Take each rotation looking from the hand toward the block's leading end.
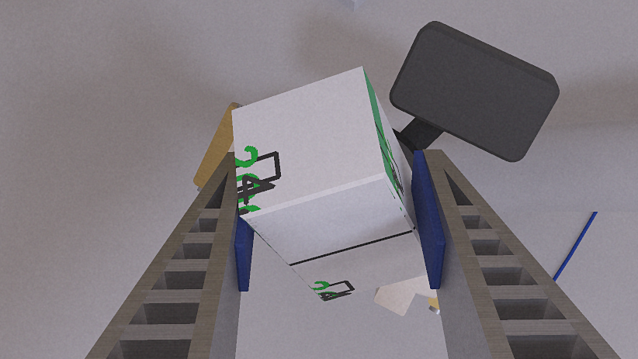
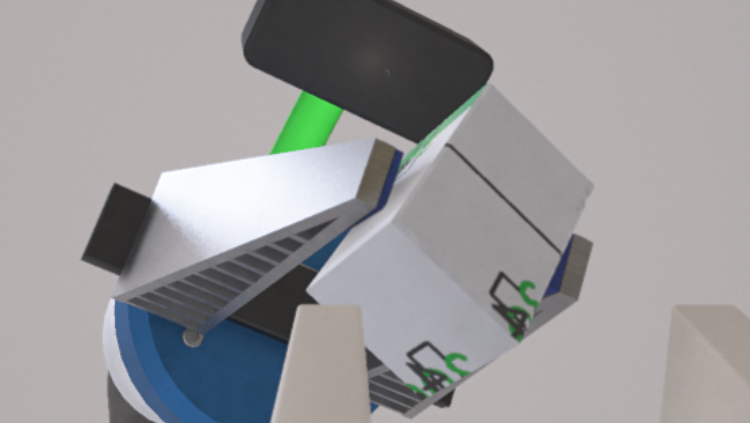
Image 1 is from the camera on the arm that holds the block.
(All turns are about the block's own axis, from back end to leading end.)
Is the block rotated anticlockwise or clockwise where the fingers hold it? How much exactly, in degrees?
20° anticlockwise

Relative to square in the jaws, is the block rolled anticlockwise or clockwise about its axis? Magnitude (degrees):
20° anticlockwise

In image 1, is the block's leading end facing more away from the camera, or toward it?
Away
